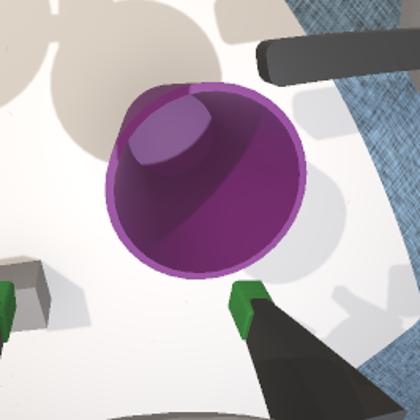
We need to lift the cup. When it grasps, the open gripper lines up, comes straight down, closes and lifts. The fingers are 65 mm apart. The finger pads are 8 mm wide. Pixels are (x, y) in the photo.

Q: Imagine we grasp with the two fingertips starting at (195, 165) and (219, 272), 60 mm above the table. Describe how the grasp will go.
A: It's held firmly, and lifts cleanly.
